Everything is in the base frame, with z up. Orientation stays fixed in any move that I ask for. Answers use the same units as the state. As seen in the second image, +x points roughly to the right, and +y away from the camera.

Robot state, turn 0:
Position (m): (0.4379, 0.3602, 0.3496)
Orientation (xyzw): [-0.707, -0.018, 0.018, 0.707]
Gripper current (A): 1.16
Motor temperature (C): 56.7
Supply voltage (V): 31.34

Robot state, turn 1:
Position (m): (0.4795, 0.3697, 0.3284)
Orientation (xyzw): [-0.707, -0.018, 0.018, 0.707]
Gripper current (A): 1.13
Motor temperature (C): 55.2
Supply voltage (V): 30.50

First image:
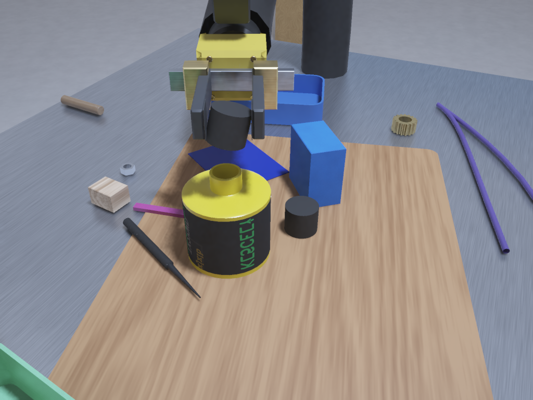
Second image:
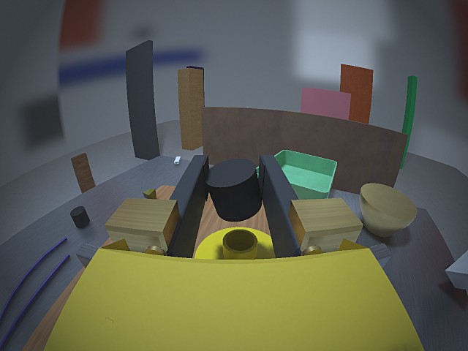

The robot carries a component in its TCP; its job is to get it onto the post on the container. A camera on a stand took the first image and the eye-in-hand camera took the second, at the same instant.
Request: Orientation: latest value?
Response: [-0.707, -0.018, 0.018, 0.707]
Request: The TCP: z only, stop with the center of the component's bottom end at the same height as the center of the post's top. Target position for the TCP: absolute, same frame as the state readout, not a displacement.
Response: (0.4795, 0.3697, 0.3012)
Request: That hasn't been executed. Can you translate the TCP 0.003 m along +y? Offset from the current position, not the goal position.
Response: (0.0000, 0.0030, 0.0000)
